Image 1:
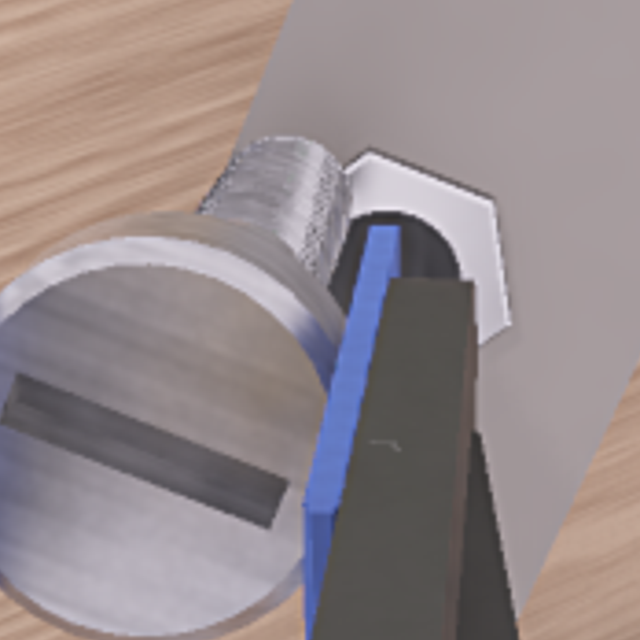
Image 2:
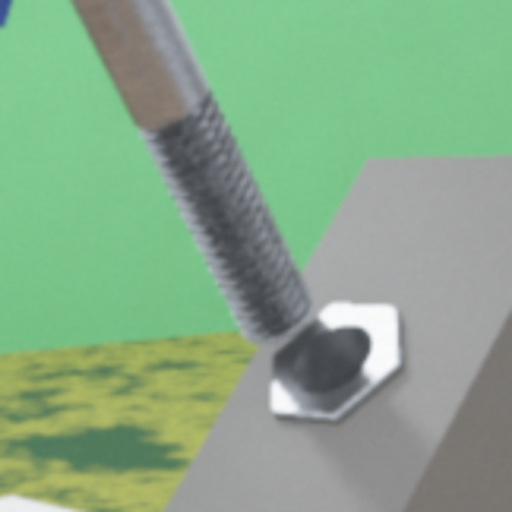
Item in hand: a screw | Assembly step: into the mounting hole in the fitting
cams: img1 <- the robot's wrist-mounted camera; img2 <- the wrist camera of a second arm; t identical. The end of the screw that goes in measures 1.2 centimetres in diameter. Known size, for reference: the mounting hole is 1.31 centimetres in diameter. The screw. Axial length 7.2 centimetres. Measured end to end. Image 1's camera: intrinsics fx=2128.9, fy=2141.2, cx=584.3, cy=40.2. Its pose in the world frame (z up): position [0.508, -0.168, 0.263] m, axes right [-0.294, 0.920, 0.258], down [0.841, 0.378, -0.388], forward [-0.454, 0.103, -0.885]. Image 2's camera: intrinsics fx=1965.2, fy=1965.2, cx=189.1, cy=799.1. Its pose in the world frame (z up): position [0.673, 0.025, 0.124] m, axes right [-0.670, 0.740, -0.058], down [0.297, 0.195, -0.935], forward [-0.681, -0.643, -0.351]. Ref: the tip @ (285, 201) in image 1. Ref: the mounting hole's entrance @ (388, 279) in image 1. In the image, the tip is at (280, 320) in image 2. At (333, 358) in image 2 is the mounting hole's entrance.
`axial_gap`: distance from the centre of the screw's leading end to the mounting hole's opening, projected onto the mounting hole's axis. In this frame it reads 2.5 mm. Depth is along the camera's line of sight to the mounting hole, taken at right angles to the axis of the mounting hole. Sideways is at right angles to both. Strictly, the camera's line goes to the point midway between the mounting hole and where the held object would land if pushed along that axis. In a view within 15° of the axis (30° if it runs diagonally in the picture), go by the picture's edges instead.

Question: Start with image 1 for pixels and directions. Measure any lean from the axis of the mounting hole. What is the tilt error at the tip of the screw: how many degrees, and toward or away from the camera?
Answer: 10° away from the camera

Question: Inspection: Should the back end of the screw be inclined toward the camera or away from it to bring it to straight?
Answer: The back end should be inclined 10° away from the camera.

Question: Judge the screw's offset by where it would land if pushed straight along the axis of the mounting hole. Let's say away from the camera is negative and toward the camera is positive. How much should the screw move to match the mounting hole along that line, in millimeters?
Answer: -5.2 mm

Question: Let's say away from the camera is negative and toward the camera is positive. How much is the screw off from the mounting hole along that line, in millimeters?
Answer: +5.2 mm
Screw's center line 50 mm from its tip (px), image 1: (203, 347)
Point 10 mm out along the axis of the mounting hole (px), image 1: (377, 324)
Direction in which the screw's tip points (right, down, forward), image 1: [-0.03, -0.11, 0.99]
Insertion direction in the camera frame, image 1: [0.00, -0.27, 0.96]
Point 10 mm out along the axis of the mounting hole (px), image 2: (302, 312)
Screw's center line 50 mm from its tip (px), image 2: (130, 23)
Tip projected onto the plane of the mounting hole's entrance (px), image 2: (287, 332)
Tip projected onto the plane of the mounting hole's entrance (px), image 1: (289, 191)
